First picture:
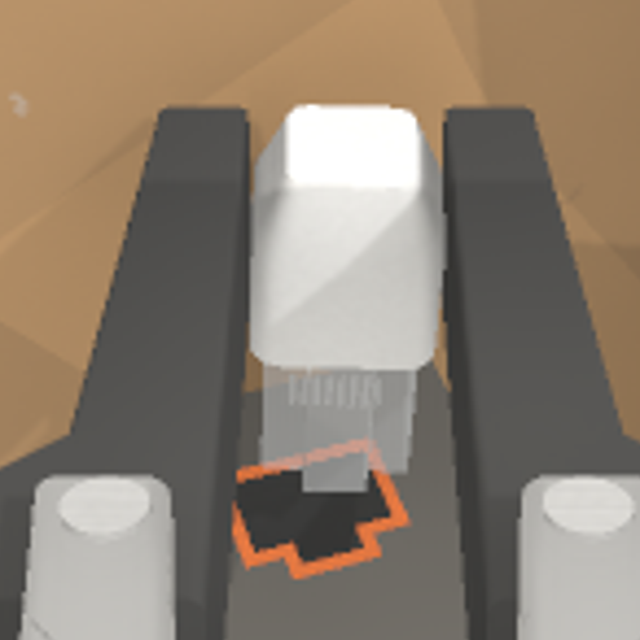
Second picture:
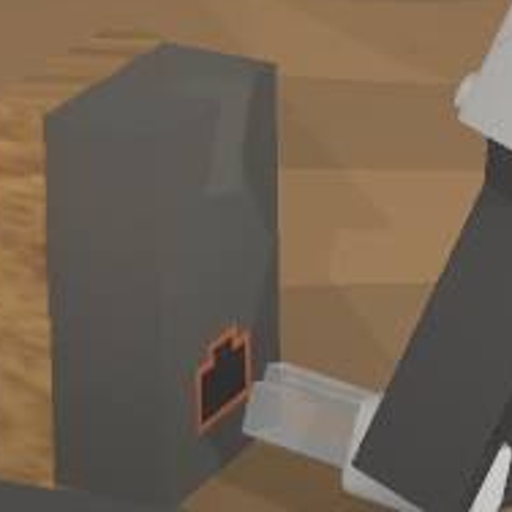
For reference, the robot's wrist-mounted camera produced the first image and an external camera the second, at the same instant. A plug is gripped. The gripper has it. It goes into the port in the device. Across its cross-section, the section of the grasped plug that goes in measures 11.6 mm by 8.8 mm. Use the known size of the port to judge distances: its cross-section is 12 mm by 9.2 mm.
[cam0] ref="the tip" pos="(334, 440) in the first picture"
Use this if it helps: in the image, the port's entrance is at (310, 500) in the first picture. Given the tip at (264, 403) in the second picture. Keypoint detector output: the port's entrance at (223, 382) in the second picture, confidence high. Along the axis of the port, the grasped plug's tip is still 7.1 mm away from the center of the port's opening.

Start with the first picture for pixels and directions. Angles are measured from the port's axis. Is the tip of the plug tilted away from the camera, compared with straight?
No
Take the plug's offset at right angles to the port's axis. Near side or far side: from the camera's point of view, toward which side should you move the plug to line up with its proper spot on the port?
Near side
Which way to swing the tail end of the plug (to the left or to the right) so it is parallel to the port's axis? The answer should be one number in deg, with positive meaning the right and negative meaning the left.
2.1
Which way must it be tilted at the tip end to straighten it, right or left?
left
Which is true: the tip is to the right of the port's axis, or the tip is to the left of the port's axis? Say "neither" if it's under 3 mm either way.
neither
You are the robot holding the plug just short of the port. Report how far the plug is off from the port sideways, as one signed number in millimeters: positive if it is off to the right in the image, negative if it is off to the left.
+1 mm
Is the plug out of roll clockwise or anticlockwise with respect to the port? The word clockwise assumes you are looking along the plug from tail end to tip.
Clockwise
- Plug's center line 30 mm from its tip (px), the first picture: (351, 167)
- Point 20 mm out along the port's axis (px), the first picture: (326, 352)
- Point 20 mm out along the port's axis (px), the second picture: (360, 417)
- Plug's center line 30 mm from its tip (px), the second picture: (477, 477)
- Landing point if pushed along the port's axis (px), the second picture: (217, 391)
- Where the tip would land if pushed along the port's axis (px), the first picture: (328, 489)
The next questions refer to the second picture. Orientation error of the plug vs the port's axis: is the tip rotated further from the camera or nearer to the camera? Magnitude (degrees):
Nearer, 2.5°
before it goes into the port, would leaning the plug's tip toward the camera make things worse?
yes
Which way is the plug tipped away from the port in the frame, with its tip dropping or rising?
rising
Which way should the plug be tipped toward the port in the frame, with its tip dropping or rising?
dropping
